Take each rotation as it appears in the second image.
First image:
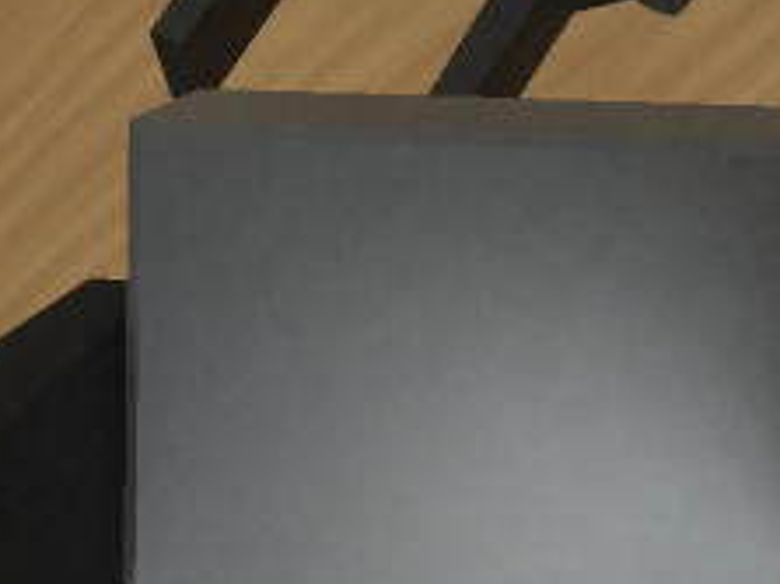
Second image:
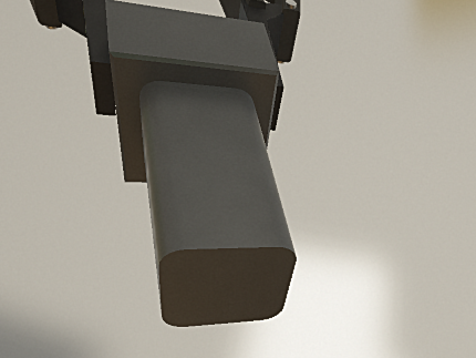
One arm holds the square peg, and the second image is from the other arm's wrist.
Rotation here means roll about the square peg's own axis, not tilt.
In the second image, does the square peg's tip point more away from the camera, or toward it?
toward
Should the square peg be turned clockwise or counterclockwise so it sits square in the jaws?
clockwise
